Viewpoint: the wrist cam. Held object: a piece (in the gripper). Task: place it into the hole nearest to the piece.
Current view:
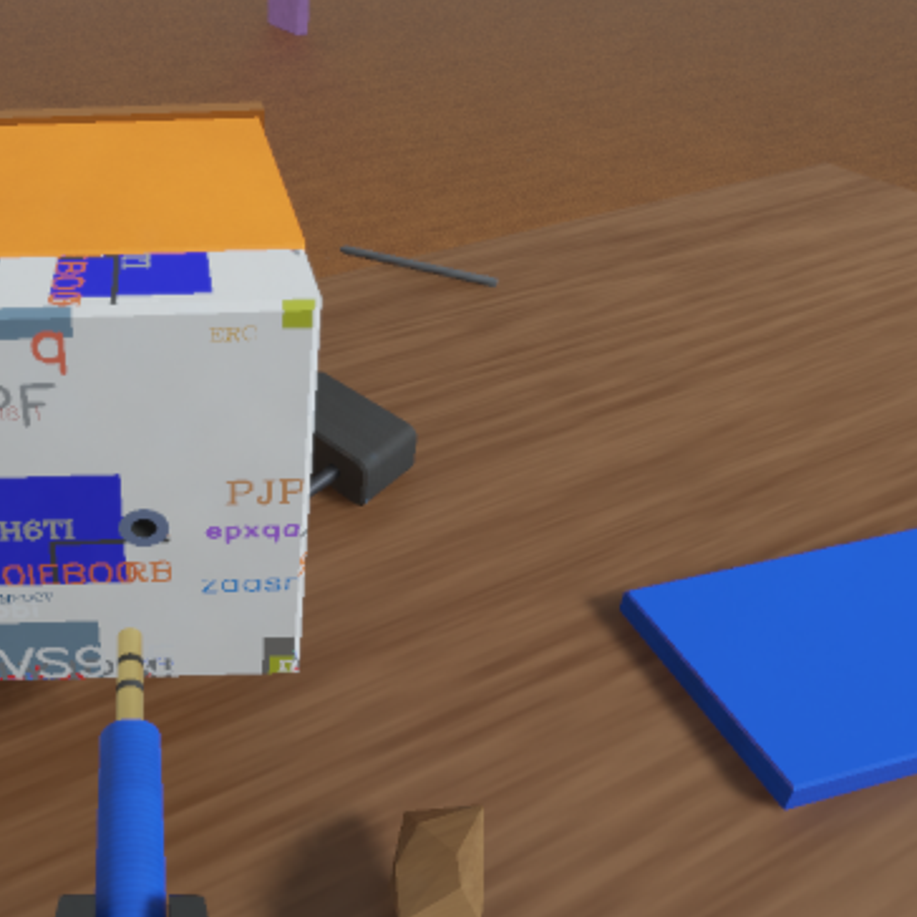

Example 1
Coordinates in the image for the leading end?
(129, 633)
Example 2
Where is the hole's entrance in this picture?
(144, 528)
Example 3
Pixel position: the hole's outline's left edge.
(130, 527)
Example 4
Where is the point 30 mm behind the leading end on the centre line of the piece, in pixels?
(130, 897)
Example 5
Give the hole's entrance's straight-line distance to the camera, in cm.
14.1 cm
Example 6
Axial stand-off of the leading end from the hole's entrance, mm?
19.5 mm
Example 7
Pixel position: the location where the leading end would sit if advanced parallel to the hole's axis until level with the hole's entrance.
(132, 521)
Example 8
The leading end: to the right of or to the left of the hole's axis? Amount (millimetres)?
left, 1.8 mm
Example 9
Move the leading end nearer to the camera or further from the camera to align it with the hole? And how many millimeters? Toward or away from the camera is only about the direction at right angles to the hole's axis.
further, 1.3 mm
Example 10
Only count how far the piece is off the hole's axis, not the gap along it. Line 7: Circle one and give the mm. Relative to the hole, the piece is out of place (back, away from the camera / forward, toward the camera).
Forward, toward the camera, 1.3 mm
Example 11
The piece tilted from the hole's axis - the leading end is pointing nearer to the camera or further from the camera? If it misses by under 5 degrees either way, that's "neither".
neither
